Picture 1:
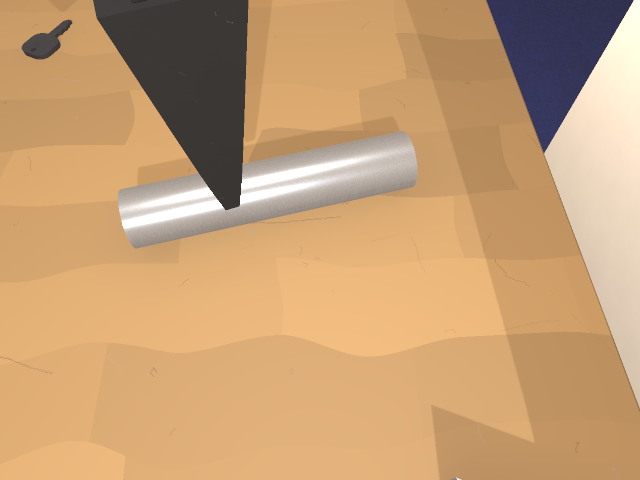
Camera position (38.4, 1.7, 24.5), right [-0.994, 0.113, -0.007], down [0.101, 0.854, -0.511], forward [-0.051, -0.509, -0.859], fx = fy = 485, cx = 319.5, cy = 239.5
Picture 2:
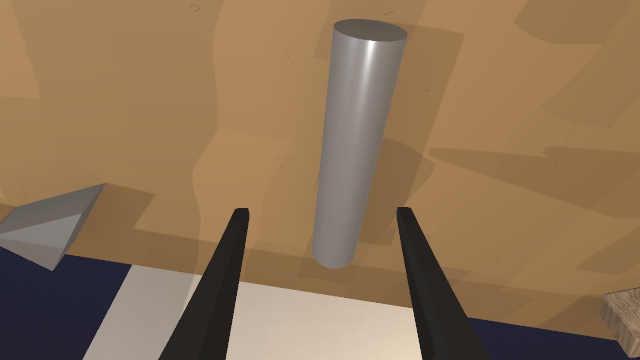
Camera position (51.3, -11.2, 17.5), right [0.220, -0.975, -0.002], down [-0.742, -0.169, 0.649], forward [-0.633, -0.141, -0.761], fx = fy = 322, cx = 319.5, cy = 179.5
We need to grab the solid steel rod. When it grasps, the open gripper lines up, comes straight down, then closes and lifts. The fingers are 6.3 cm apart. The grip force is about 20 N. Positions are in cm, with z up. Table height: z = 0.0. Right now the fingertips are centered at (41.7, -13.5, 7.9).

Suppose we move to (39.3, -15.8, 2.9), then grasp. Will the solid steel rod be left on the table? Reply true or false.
true

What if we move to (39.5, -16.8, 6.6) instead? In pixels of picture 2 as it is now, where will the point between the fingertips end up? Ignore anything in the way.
(376, 229)

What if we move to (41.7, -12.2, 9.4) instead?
(290, 232)

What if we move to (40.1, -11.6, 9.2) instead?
(268, 251)

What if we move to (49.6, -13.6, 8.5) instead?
(397, 16)

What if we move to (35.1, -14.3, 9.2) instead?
(309, 315)

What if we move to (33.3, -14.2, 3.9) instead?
(304, 252)

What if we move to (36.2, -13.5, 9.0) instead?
(298, 298)

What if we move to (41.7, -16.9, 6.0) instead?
(390, 193)
